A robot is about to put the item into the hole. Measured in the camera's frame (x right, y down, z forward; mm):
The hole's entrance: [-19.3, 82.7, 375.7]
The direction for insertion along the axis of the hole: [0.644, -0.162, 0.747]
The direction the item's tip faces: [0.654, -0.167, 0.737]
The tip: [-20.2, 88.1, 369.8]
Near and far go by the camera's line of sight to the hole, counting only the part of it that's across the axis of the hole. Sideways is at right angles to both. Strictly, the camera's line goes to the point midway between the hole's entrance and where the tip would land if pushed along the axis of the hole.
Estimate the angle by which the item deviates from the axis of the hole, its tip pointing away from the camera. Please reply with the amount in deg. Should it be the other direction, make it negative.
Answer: -1
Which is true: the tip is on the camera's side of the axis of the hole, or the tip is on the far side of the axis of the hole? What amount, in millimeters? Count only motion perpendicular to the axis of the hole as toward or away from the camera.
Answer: camera's side, 0.8 mm
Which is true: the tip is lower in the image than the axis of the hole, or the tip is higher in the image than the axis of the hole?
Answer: lower
